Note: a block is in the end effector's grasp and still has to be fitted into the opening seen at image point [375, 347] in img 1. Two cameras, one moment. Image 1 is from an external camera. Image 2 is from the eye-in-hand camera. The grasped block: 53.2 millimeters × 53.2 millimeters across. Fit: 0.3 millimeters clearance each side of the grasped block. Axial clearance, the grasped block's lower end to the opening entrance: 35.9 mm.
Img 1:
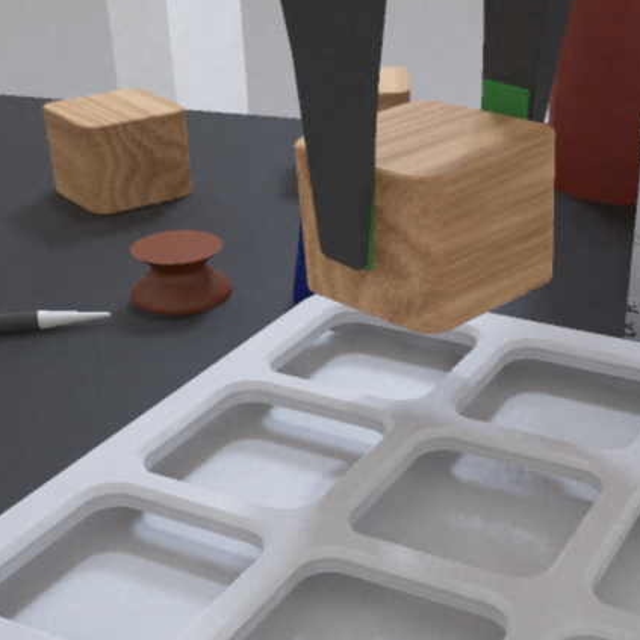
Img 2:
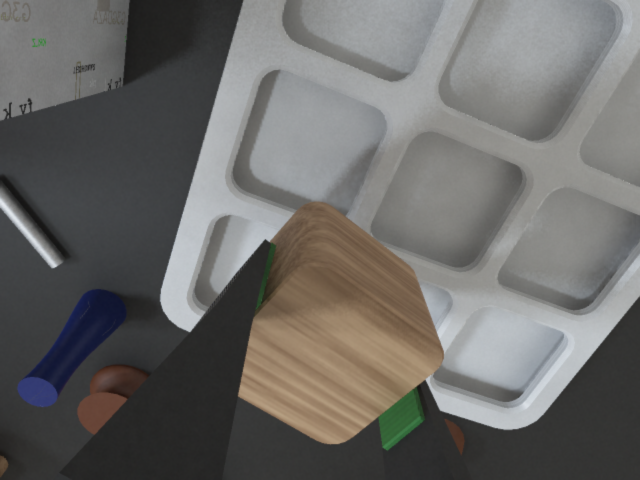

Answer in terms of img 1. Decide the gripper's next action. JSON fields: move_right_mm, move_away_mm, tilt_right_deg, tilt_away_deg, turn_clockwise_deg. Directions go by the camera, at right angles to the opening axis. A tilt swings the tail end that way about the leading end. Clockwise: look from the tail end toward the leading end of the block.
{"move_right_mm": -16.4, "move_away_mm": 32.0, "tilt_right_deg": 2, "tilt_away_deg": 0, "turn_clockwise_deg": -18}
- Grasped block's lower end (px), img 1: (429, 281)
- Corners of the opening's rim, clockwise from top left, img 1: (258, 364), (343, 301), (486, 330), (413, 401)
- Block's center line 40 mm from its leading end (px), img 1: (424, 140)
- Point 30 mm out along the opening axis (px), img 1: (373, 259)
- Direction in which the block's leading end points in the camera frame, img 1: [0.05, 0.85, 0.53]
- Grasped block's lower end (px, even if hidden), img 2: (323, 285)
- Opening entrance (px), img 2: (257, 281)
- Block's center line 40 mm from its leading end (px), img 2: (325, 362)
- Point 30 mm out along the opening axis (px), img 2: (247, 319)
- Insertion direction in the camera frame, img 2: [0.01, -0.41, 0.91]
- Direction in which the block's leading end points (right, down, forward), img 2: [0.00, -0.45, 0.89]
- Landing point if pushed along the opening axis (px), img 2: (323, 243)
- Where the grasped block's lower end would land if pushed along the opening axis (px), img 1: (429, 394)
